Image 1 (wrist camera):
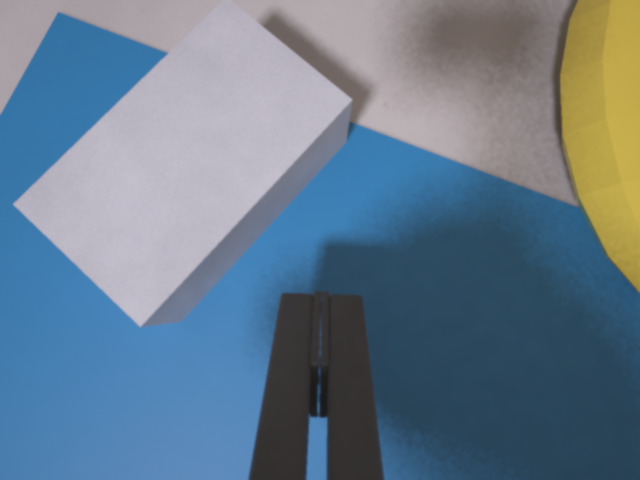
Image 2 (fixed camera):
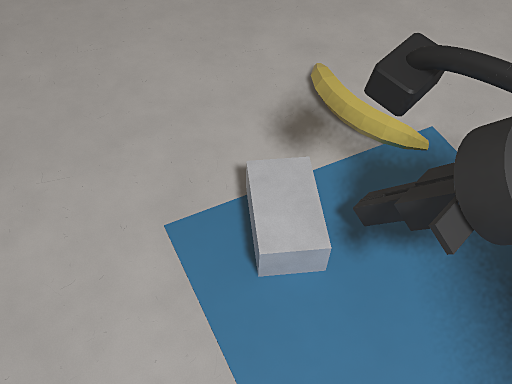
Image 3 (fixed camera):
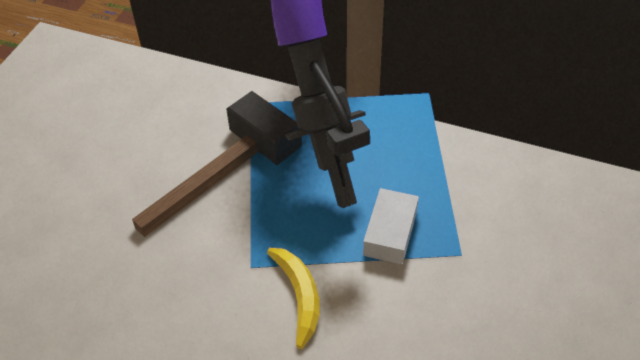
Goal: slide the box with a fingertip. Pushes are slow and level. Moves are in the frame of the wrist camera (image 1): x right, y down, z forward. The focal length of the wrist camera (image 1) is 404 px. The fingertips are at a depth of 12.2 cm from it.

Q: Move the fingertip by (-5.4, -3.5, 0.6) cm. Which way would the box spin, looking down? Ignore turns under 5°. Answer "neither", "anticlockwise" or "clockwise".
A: clockwise

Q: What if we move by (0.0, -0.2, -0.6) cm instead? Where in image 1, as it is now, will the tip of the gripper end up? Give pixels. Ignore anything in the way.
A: (321, 313)

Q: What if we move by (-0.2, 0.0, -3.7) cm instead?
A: (311, 348)

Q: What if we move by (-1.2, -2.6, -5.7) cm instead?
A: (246, 223)
